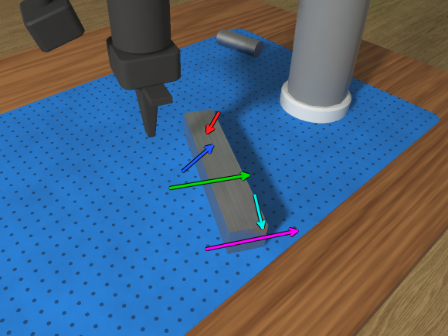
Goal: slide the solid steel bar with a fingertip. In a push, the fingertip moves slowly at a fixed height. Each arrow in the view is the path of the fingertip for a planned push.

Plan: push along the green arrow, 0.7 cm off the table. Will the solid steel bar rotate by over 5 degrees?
Yes
